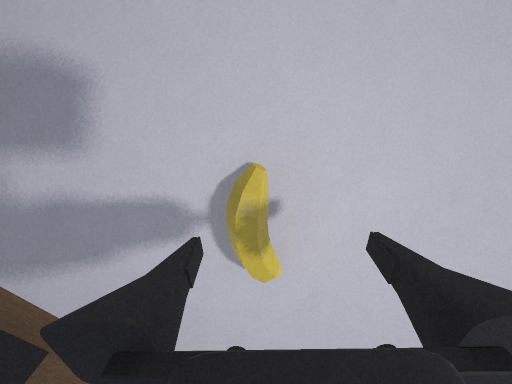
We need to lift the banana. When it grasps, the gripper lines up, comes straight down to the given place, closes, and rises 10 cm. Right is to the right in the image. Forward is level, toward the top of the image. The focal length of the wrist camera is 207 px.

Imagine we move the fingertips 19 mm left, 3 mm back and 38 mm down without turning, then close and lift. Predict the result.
It's held firmly, and lifts cleanly.

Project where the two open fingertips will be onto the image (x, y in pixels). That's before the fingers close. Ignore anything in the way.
(187, 209) and (309, 205)

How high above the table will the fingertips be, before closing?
8 mm
